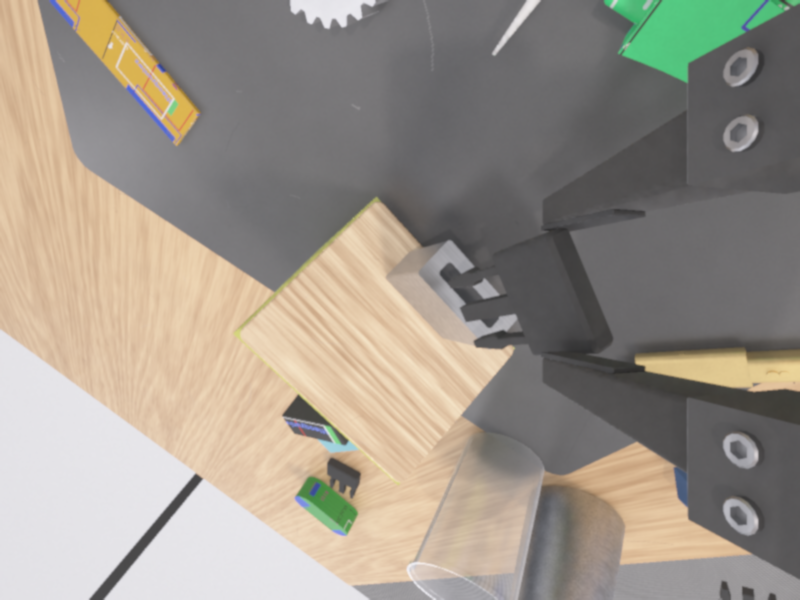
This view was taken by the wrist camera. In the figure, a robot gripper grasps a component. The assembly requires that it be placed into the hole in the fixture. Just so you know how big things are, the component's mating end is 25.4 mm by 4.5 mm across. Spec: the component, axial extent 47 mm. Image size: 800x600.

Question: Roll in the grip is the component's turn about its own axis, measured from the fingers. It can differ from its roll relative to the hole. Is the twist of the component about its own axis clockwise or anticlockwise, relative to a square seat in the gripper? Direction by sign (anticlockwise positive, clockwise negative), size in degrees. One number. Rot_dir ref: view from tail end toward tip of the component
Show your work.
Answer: Across its tip, its midline runs from (452, 279) to (481, 345)
Square in the fingers, that would run from (464, 276) to (470, 348)
So it's rolled about 22° anticlockwise
So: +22
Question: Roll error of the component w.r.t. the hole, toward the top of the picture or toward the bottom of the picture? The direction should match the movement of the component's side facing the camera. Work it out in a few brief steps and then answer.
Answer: Across its tip, its midline runs from (452, 279) to (481, 345)
Matched to the hole, that would run from (443, 286) to (490, 337)
So it's rolled about 22° toward the top of the picture
So: Up
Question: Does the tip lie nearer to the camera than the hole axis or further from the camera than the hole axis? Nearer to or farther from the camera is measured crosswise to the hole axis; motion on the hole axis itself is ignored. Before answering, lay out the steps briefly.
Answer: Tip at (467, 312), hole at (469, 295)
Gap along the axis ≈ 8.3 mm
Pushed straight in, it lands at (456, 311)
Its miss has a component of 12.9 px nearer to the camera
Scale that way ≈ 2.73 px/mm
Offset = 12.9 / 2.73 = 4.7 mm
So: Nearer
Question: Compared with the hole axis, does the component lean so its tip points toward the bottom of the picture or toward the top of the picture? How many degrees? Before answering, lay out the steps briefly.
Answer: Tip at (467, 312)
30 mm back along its center line: (531, 299)
If it were straight, that would be at (518, 316)
The difference has a component of 17.6 px toward the top of the picture
At about 3.92 px/mm, that's 17.6 / 3.92 = 4.5 mm
Its tail end leans asin(4.5 / 30) = 9° that way, so its tip points toward the bottom of the picture
So: Down, 9°
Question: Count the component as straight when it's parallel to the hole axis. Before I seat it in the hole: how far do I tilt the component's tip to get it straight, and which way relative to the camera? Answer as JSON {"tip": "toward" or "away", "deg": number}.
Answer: {"tip": "away", "deg": 8}
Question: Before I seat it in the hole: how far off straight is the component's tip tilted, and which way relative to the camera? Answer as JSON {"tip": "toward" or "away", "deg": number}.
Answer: {"tip": "toward", "deg": 8}
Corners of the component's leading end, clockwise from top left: (447, 281), (458, 276), (486, 342), (475, 348)
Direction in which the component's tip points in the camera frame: [-0.43, 0.15, 0.89]
